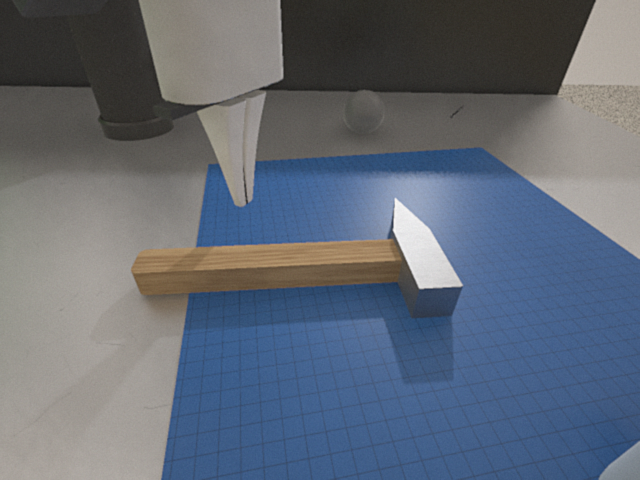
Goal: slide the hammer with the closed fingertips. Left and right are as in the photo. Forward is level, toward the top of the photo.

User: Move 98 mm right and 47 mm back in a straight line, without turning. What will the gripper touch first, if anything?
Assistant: Nothing
